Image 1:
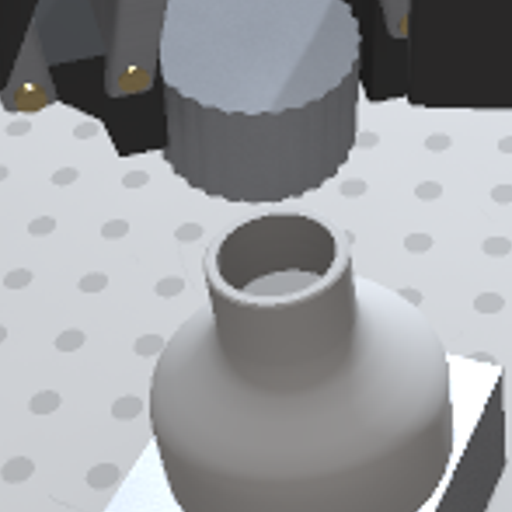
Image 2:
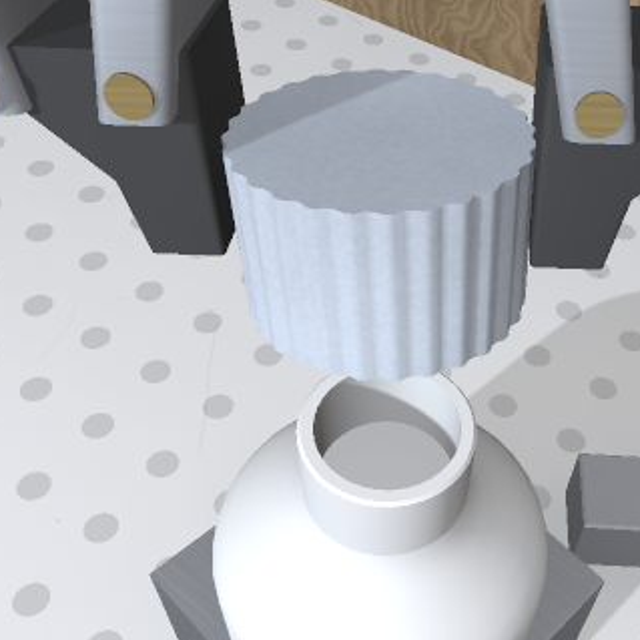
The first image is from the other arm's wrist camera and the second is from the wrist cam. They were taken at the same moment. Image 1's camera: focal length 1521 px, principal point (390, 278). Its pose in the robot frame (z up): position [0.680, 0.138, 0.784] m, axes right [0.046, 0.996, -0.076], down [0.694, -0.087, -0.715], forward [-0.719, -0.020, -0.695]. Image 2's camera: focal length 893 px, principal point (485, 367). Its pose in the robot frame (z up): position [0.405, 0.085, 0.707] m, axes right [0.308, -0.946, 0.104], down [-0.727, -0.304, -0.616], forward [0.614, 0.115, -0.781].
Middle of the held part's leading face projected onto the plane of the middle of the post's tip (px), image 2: (385, 424)
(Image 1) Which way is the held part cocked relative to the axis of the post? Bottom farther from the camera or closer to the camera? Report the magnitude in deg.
Farther, 10 deg
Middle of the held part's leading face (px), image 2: (388, 290)
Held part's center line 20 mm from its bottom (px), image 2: (382, 142)
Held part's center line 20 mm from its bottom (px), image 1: (254, 41)
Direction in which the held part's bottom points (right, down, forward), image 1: [-0.05, 0.60, 0.79]
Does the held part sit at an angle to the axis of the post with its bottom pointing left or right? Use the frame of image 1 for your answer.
Left
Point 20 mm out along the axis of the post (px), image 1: (261, 170)
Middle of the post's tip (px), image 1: (276, 254)
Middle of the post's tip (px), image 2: (387, 425)
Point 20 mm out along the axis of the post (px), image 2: (390, 340)
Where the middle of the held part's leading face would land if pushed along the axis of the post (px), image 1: (278, 254)
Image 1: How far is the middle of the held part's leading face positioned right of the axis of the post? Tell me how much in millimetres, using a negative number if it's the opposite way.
0
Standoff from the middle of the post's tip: 29 mm
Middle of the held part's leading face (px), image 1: (256, 127)
